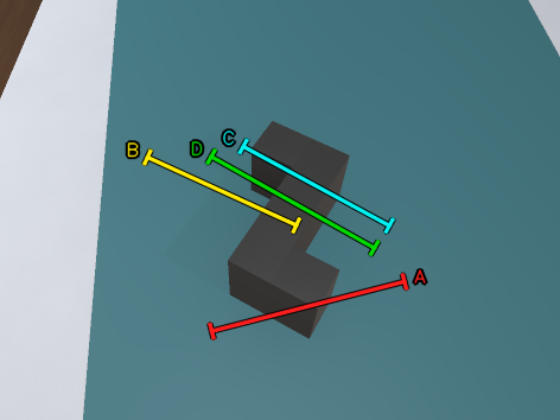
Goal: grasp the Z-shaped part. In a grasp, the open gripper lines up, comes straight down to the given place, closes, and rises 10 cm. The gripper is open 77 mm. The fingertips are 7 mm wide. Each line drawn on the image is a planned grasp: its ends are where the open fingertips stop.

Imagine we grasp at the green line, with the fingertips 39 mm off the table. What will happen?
The fingers miss it, and close on air.
